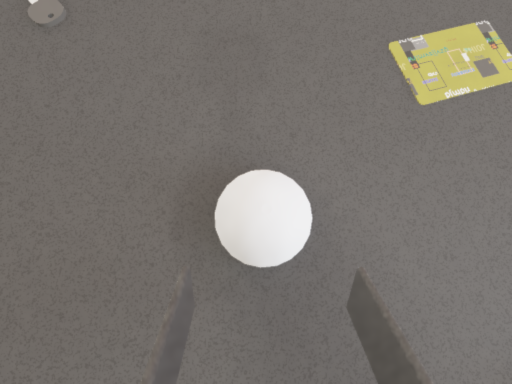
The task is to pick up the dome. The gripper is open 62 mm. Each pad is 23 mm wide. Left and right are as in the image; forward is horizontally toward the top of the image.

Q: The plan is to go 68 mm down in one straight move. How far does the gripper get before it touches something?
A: About 33 mm
